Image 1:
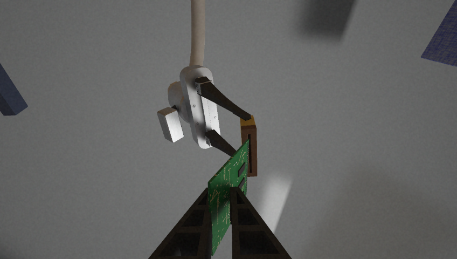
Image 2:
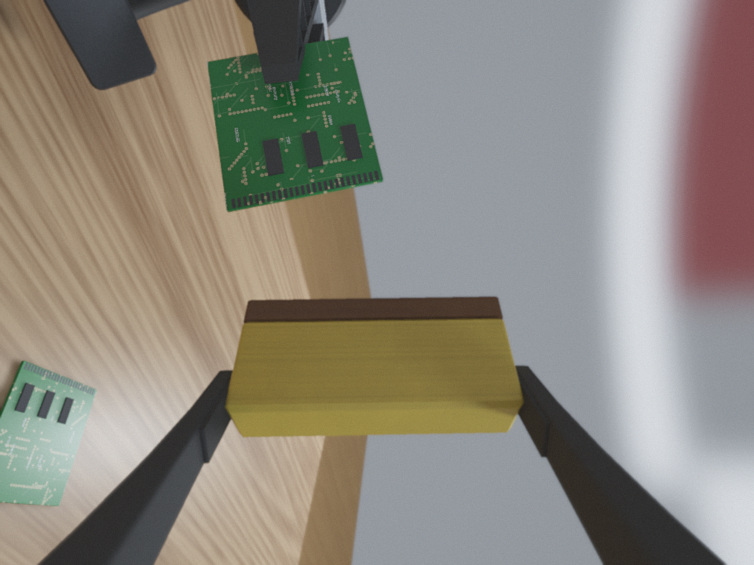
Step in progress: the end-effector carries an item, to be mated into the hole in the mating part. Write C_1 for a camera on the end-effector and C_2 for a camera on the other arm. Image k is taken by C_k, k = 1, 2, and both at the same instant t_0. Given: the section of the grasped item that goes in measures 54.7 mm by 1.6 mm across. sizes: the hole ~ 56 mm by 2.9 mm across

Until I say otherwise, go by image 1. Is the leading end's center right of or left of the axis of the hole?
left
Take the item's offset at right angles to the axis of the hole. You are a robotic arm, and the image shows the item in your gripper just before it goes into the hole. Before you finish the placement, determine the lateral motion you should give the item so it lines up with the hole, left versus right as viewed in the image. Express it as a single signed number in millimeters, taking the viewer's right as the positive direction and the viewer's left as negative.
+4.8 mm
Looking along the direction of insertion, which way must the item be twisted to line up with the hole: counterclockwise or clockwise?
counterclockwise
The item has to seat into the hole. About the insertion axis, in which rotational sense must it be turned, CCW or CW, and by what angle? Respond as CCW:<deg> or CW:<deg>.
CCW:3
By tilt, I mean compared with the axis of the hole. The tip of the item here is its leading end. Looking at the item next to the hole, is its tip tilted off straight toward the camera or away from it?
Its tip is tilted off away from the camera.
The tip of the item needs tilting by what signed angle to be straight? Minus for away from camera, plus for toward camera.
+14°
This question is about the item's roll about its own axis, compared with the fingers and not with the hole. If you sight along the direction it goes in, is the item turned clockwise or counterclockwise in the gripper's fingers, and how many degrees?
Clockwise, 2 degrees
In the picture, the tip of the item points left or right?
right
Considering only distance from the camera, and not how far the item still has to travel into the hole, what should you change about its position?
Move it farther from the camera
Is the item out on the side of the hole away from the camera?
No
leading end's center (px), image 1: (246, 168)
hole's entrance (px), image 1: (250, 154)
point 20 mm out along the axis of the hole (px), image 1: (251, 166)
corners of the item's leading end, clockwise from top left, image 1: (247, 139), (249, 140), (246, 193), (245, 192)
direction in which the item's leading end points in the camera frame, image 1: [0.42, -0.31, 0.85]
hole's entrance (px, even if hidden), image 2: (373, 315)
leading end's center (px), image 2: (306, 196)
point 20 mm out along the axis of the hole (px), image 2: (372, 264)
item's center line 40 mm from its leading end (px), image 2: (288, 101)
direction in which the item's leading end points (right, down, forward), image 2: [0.21, 0.93, -0.29]
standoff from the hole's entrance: 46.8 mm
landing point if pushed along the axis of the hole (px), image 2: (291, 301)
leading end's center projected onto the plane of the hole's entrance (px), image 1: (243, 138)
